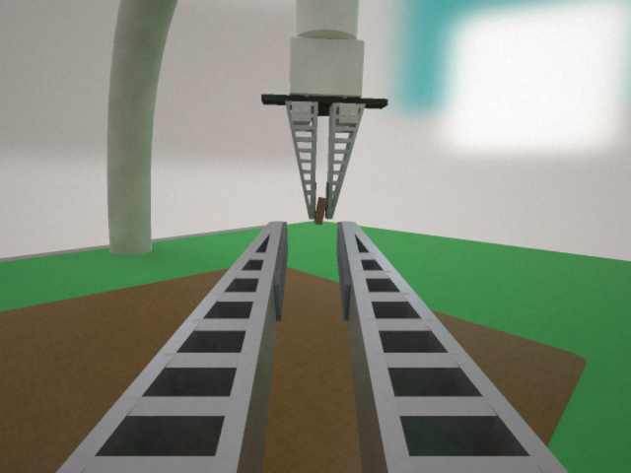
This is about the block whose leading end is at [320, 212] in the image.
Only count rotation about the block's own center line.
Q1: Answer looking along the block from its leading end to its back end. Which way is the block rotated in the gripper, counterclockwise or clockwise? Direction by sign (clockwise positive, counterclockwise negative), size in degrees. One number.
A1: 10
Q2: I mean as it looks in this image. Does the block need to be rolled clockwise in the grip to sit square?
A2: No
